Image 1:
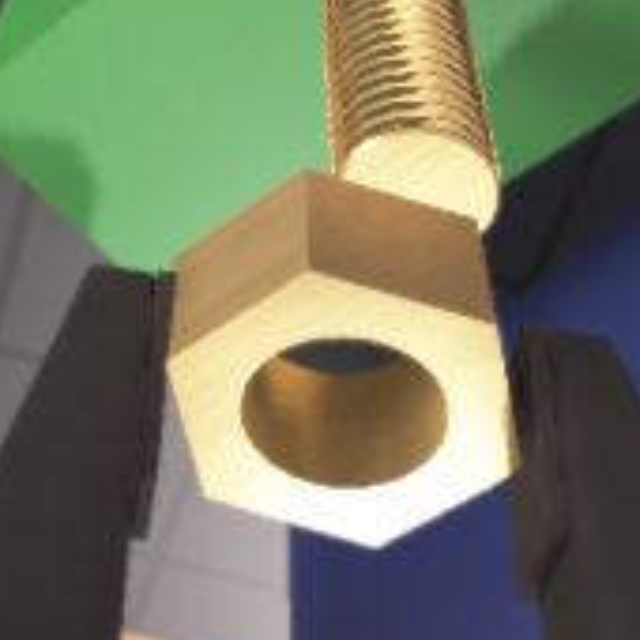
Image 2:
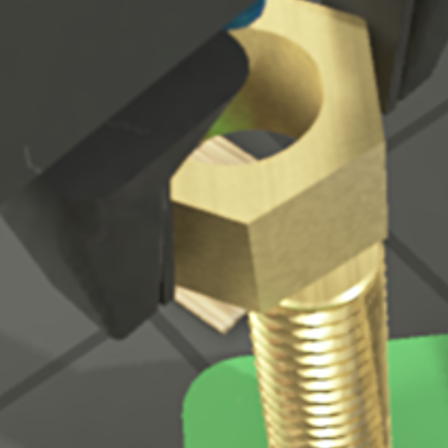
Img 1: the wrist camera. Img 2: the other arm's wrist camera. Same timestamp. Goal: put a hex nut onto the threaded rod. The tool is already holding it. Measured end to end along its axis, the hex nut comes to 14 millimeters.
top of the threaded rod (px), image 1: (417, 197)
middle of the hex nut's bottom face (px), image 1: (337, 302)
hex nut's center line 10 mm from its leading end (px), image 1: (342, 383)
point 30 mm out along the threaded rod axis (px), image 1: (446, 426)
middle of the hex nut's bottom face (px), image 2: (248, 194)
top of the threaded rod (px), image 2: (311, 248)
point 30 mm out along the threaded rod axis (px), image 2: (290, 41)
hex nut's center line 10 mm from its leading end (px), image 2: (237, 122)
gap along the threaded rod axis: 1.63 cm
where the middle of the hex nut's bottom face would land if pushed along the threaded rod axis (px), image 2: (262, 295)
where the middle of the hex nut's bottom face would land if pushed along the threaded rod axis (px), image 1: (331, 190)
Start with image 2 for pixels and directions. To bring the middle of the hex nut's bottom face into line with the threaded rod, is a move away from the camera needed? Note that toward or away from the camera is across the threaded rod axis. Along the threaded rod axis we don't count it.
yes
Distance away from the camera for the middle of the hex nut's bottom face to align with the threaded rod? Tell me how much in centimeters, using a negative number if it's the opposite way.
0.55
